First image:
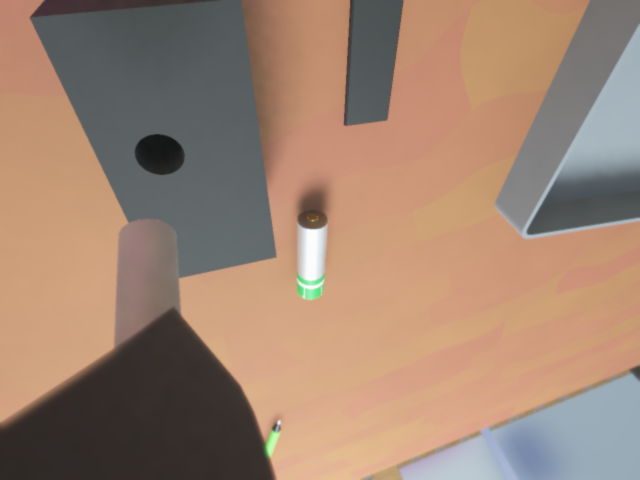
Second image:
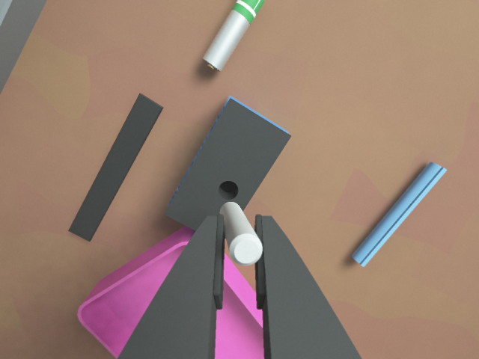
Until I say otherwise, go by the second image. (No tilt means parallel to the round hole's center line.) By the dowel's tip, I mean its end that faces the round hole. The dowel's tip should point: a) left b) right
b
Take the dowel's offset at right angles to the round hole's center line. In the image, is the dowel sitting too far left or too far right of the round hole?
Right
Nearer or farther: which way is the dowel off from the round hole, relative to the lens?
Farther
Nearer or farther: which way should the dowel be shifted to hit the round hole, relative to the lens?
Nearer
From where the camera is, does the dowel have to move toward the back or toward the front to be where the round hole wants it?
front
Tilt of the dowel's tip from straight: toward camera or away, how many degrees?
Away, 8.7°
